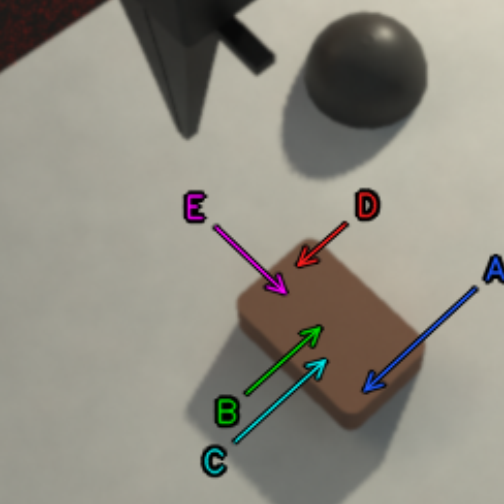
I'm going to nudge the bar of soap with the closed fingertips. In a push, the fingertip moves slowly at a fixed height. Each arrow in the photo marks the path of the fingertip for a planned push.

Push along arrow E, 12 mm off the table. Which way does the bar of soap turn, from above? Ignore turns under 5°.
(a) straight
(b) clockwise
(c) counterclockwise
a
